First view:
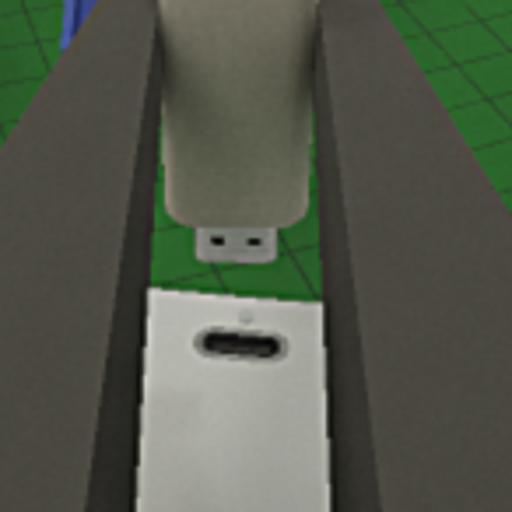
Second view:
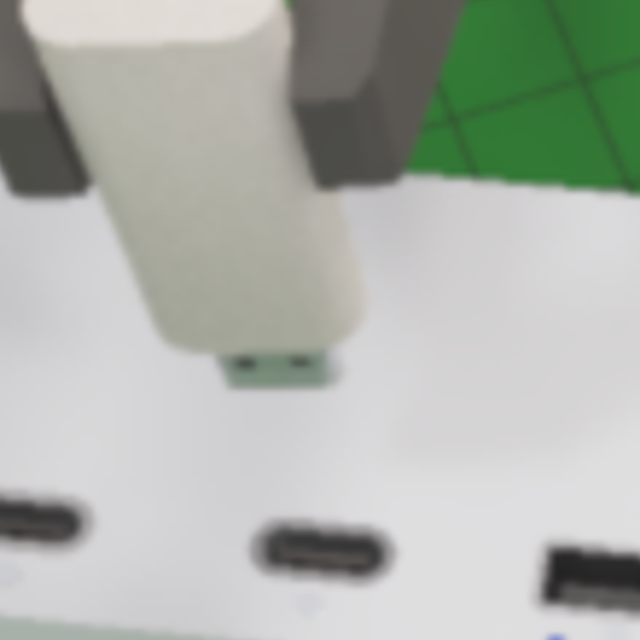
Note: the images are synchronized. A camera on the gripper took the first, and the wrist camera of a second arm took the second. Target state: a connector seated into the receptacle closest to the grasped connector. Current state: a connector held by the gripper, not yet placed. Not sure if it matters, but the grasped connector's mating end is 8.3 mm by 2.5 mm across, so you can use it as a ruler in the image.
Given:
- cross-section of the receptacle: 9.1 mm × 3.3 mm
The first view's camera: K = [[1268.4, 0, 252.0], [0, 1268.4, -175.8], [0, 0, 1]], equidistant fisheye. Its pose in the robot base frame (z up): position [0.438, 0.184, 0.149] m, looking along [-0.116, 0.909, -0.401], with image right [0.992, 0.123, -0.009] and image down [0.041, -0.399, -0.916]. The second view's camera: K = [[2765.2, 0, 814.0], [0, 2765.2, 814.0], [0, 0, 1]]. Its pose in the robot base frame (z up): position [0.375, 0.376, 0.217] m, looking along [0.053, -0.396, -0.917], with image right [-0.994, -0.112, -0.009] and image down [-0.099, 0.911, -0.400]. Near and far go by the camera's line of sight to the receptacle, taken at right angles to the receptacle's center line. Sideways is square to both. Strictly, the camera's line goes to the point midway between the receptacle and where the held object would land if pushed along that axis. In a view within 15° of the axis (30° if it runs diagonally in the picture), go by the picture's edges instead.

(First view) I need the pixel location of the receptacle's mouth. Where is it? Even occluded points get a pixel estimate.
(241, 345)
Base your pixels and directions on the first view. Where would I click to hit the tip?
(235, 255)
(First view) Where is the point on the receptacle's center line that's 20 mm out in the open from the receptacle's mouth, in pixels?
(238, 215)
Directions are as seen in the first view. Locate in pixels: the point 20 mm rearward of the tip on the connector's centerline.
(237, 105)
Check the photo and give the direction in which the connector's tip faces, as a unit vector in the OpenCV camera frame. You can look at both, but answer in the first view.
[-0.02, 0.90, 0.44]
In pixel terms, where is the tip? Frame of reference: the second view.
(284, 376)
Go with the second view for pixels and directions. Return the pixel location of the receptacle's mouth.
(322, 551)
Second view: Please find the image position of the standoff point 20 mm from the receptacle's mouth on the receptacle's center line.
(270, 403)
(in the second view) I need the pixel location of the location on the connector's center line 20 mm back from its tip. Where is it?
(216, 183)
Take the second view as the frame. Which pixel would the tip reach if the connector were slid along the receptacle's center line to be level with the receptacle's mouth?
(329, 508)
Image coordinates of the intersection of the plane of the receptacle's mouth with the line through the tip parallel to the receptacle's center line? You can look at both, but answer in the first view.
(238, 368)
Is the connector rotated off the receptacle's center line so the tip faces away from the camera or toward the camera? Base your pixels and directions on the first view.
Away
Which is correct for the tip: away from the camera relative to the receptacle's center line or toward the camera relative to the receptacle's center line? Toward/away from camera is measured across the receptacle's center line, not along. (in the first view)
Toward
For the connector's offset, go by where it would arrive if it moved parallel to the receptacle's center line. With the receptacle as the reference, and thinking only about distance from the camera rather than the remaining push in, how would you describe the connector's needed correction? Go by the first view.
Further from the camera
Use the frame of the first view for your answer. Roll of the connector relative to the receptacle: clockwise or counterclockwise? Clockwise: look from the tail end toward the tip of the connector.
Counterclockwise
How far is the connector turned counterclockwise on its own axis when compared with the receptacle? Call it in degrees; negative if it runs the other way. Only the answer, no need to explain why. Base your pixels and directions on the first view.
8
